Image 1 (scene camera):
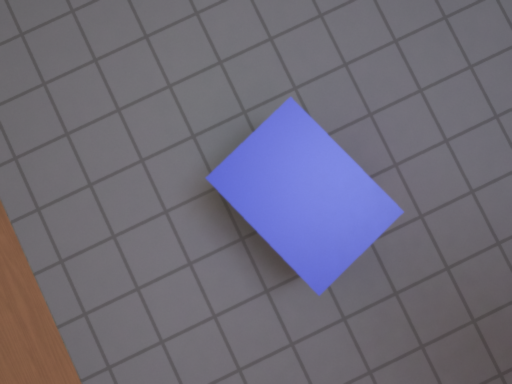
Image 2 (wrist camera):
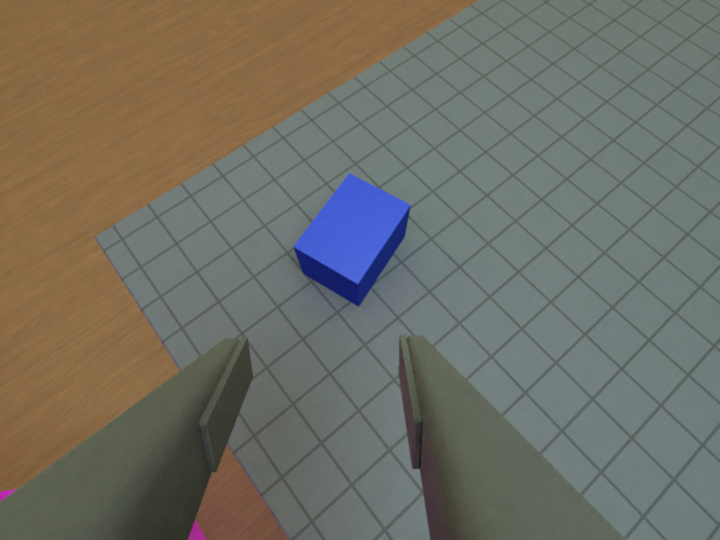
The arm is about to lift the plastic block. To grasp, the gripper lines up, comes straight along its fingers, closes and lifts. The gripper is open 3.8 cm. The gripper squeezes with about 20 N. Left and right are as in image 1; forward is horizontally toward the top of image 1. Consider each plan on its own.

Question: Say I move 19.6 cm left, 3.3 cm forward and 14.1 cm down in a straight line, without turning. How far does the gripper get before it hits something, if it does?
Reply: All the way

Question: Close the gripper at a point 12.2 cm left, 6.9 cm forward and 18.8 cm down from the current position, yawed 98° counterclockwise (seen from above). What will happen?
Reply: It slips out as the fingers close.

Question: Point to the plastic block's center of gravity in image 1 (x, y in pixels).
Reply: [298, 196]
